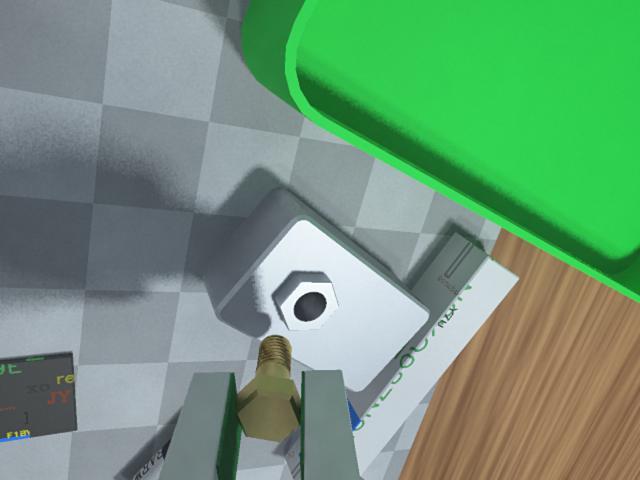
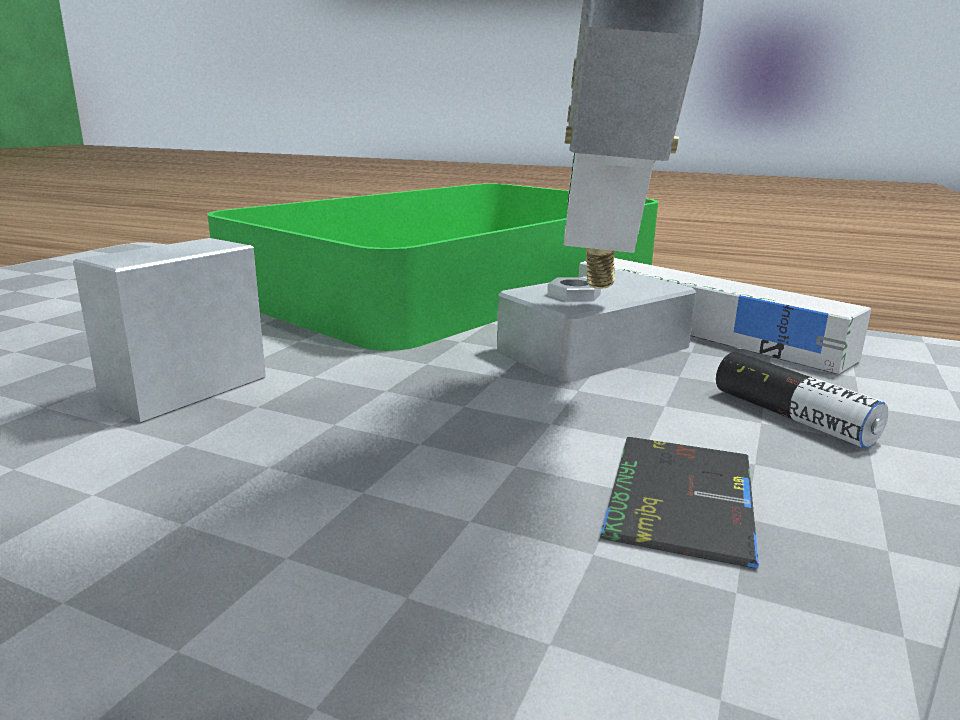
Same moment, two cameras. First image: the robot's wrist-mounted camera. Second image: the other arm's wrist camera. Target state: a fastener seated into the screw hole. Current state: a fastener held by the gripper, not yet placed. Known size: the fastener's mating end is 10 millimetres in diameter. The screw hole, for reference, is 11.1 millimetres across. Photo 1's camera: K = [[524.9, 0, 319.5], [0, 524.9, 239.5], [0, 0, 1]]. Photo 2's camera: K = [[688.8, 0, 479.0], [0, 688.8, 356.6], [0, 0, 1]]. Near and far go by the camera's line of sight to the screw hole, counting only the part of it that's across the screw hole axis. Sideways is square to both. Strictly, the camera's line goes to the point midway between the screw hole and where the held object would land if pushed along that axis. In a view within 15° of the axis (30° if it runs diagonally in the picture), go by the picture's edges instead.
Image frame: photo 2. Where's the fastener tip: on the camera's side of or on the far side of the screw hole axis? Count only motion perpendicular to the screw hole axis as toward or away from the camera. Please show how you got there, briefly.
Photo 2: leading end at [600, 281], screw hole at [574, 282]
Photo 1: leading end at [275, 347], screw hole at [310, 306]
Let g be the gap along the axis, d the offset away from photo 2's camera, and s the offset to the right in photo 2
s ≈ 9.3 mm
In photo 2 it looks 0.8 mm out along the axis: 0.97 g + 0.23 d = 0.8
In photo 1 it looks -15.4 mm across the axis (right is positive): 0.9 d - 0.44 s = -15.4
Solving: g = 3.8 mm, d = -12.6 mm
Final answer: Camera's side
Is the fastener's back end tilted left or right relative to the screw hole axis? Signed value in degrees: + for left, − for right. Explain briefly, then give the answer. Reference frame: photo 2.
Leading end at [600, 281]
10 mm back along its center line: [600, 257]
If it were straight, that would be at [602, 253]
The difference has a component of 2.4 px left
At about 2.91 px/mm, that's 2.4 / 2.91 = 0.8 mm
Its back end leans asin(0.8 / 10) = 5° that way, so its leading end points right
Final answer: 5
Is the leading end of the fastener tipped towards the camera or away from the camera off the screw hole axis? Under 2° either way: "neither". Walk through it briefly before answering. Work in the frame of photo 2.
If it were straight, the fastener would be seen about 77° from end-on
It's seen about 57° from end-on
Its back end leans 77 - 57 = 20° towards the camera, so its leading end points away from the camera
Final answer: Away
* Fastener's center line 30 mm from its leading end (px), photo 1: [268, 416]
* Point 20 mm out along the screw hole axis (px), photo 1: [335, 345]
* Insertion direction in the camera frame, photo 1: [-0.36, -0.44, 0.82]
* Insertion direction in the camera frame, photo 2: [-0.02, 0.94, 0.34]
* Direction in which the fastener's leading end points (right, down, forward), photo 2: [0.12, 0.77, 0.63]
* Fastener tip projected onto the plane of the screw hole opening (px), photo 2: [599, 292]
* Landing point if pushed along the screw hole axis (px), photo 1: [272, 339]
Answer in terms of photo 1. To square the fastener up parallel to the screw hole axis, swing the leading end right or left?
Left
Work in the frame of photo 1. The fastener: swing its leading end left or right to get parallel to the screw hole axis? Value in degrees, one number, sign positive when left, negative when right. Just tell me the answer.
17
